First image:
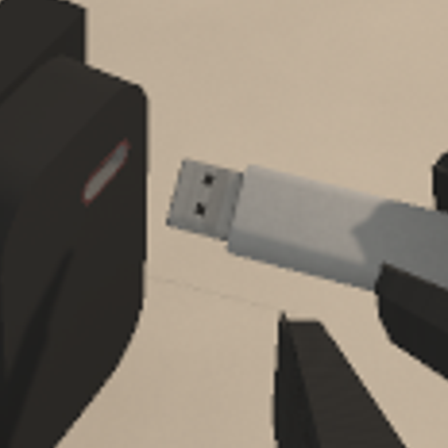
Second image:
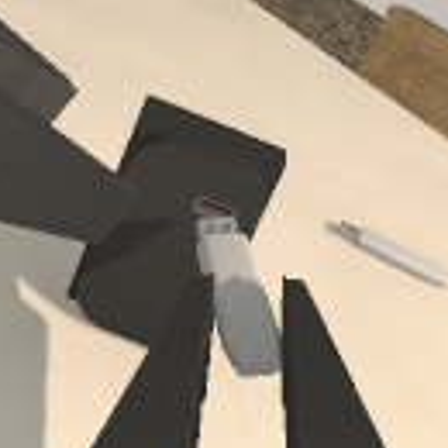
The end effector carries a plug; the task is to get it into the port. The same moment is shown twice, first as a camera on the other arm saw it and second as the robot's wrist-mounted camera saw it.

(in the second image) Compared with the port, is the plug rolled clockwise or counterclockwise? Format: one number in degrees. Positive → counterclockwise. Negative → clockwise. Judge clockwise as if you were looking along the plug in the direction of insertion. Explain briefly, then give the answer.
Across its tip, its midline runs from [195, 223] to [234, 220]
Matched to the port, that would run from [197, 218] to [233, 226]
So it's rolled about 21° counterclockwise
=> +21
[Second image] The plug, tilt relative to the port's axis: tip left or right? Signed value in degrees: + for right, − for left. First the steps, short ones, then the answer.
Tip at [215, 222]
30 mm back along its center line: [246, 325]
If it were straight, that would be at [205, 298]
The difference has a component of 44.3 px right
At about 5.74 px/mm, that's 44.3 / 5.74 = 7.7 mm
Its tail end leans asin(7.7 / 30) = 15° that way, so its tip points left
=> -15
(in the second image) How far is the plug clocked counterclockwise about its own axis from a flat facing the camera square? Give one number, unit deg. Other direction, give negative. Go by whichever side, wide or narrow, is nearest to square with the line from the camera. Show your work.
Across its tip, its midline runs from [195, 223] to [234, 220]
Square to the camera, that would run from [196, 228] to [234, 216]
So it's rolled about 16° clockwise
=> -16
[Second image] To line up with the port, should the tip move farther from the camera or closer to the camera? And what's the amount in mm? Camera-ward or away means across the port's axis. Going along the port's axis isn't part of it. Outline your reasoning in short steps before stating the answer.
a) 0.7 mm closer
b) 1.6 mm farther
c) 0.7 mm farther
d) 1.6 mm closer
The second image: tip at [215, 222], port at [215, 210]
The first image: tip at [174, 191], port at [105, 171]
Let g be the gap along the axis, d the offset away from the second image's camera, and s the offset to the right in the second image
s ≈ 0.3 mm
In the second image it looks 2.3 mm out along the axis: 0.42 g + 0.91 d = 2.3
In the first image it looks 7.9 mm out along the axis: 0.93 g + 0.34 d + 0.16 s = 7.9
Solving: g = 9.0 mm, d = -1.6 mm
=> b
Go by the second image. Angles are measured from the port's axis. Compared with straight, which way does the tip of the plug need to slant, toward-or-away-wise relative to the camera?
Away from the camera
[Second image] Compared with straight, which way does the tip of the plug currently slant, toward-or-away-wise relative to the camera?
Toward the camera
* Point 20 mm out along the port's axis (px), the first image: [263, 240]
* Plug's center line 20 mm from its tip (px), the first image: [354, 238]
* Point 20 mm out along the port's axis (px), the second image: [209, 254]
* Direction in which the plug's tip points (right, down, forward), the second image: [-0.15, -0.46, 0.87]
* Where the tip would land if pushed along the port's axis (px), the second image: [217, 204]
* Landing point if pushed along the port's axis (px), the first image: [105, 161]
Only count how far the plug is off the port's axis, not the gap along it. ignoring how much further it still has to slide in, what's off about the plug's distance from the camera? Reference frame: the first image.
it's too close
